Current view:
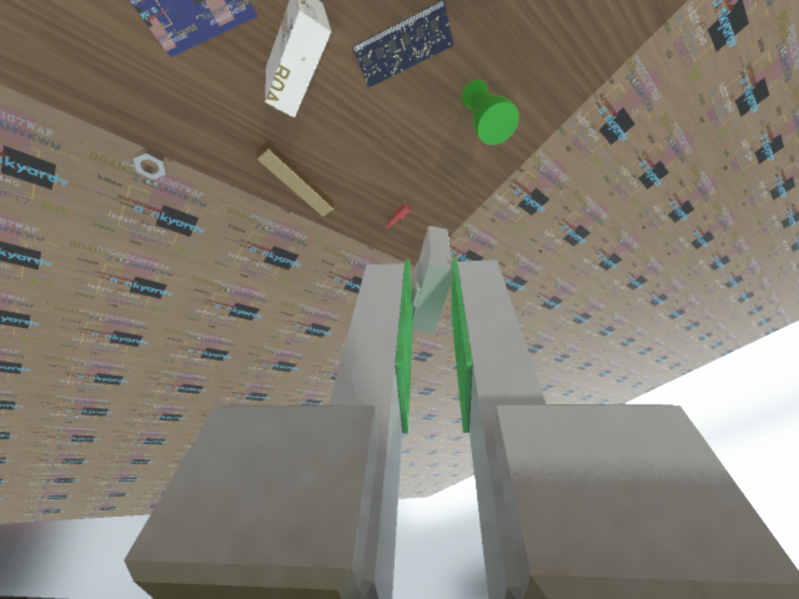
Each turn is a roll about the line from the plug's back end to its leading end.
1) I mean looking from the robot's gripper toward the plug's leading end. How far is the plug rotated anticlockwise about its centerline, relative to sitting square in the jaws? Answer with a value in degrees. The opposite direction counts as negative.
-16
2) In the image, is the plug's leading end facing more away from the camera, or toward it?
away
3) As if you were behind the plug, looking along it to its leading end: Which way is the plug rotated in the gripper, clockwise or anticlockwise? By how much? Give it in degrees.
16° clockwise
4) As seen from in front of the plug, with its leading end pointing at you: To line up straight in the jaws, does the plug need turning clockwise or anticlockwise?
clockwise
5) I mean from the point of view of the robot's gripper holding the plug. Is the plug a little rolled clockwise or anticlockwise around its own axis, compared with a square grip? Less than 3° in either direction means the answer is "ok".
clockwise
